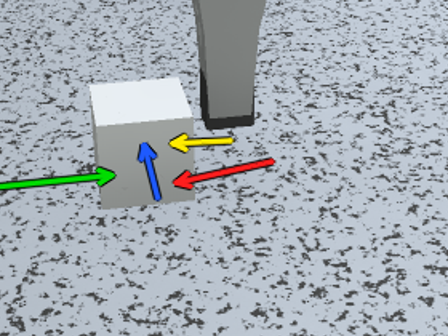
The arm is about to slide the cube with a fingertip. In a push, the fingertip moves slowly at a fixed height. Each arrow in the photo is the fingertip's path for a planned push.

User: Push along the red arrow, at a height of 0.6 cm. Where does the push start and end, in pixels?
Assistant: From [271, 161] to [176, 182]

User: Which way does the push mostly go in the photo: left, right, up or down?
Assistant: left

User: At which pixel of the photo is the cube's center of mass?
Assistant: [141, 141]

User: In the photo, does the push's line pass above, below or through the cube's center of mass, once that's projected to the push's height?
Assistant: Below it

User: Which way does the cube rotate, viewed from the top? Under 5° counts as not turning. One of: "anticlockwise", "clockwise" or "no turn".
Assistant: clockwise
